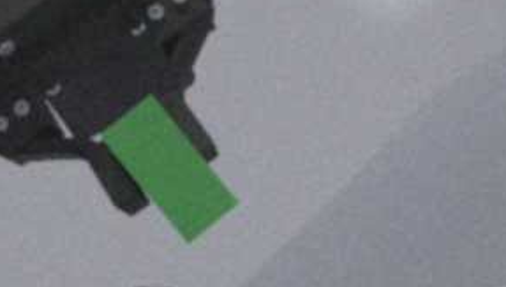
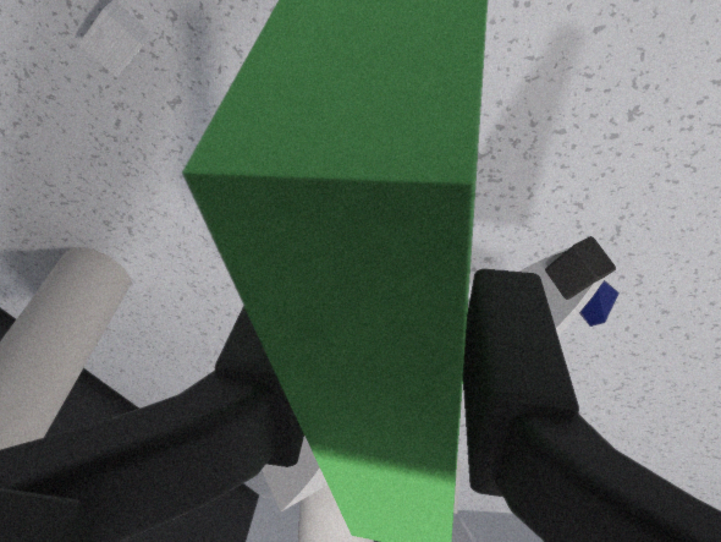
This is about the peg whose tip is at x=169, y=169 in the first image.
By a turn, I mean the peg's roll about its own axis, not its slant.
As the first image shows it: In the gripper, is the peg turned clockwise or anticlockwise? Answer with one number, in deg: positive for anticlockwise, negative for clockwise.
+3.7
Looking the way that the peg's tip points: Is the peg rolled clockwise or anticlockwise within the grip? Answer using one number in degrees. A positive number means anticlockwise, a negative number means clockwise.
-3.7
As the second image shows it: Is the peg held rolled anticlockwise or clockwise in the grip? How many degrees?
clockwise, 3.7 degrees
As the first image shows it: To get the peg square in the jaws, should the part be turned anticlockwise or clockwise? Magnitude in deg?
clockwise, 3.7 degrees
